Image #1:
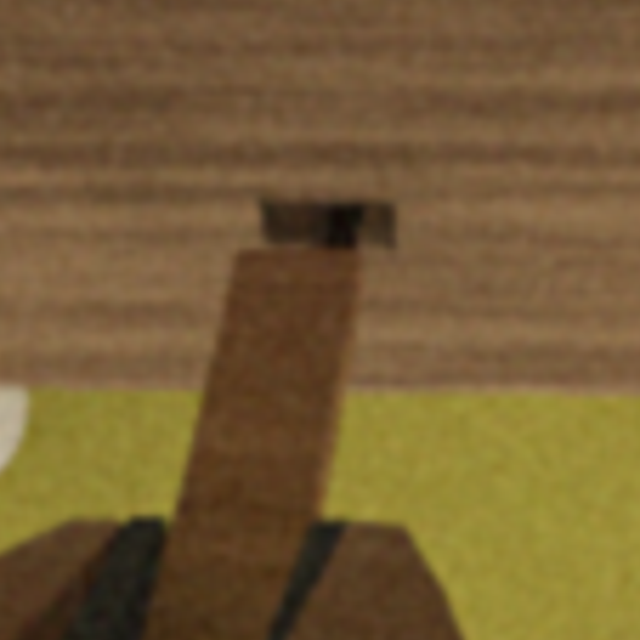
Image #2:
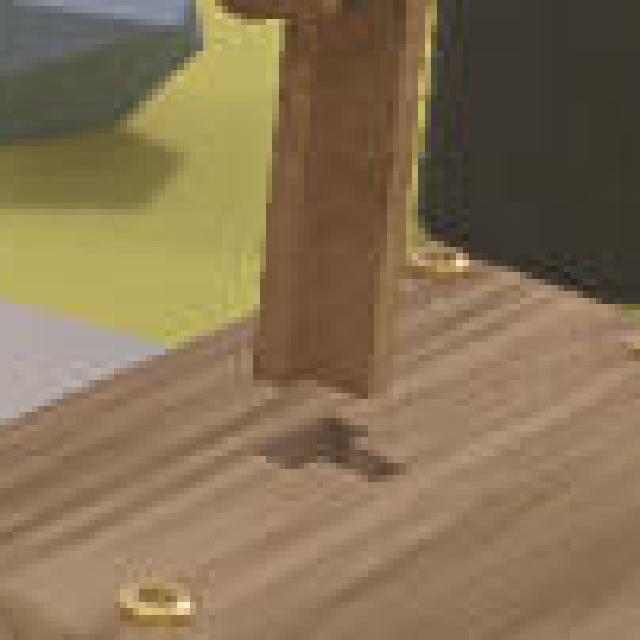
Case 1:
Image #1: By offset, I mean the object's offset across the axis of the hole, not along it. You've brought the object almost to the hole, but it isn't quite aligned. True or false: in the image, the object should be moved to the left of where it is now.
False
